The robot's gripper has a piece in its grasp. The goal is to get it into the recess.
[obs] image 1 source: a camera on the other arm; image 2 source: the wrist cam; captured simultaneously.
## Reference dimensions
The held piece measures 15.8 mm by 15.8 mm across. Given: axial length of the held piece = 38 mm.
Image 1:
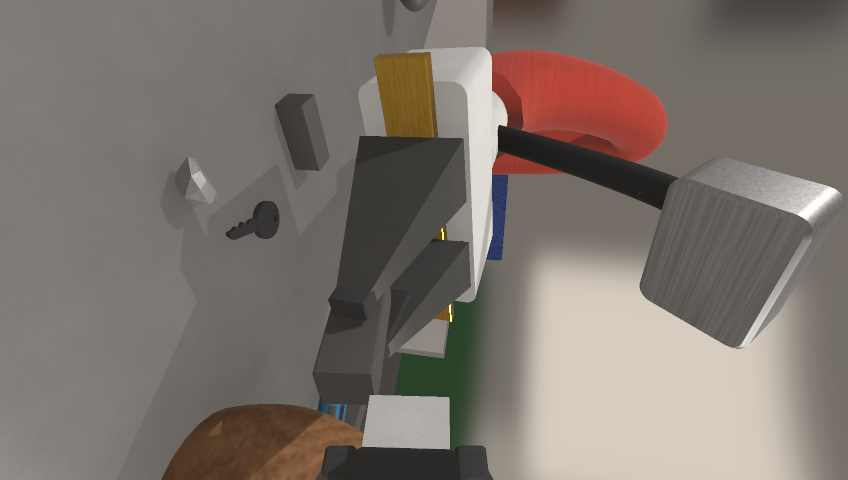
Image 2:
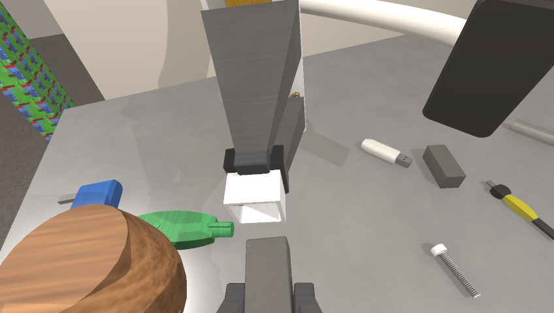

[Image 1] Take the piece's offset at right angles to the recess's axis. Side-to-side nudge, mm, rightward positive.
17.6 mm
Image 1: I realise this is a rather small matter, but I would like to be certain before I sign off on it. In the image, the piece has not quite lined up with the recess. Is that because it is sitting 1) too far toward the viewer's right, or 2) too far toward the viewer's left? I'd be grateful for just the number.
2
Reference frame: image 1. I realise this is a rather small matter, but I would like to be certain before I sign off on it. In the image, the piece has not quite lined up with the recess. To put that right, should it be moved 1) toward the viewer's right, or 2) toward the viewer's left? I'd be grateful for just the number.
1
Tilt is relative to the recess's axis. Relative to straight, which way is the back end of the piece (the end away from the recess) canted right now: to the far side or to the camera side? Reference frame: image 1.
Camera side
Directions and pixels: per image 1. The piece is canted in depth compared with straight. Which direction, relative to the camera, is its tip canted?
Away from the camera
